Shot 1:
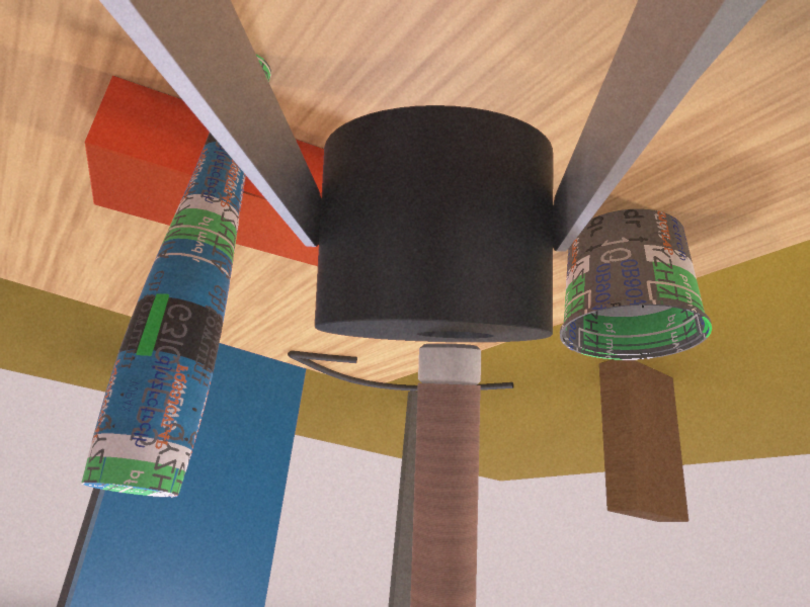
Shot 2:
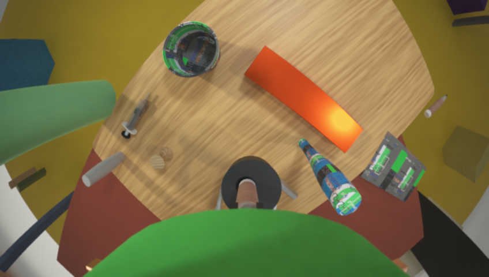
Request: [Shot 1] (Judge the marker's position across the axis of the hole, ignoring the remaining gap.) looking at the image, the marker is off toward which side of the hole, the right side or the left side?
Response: the left side

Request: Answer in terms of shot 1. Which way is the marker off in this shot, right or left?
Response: It's off to the left.

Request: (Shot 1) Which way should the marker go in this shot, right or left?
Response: It should go right.
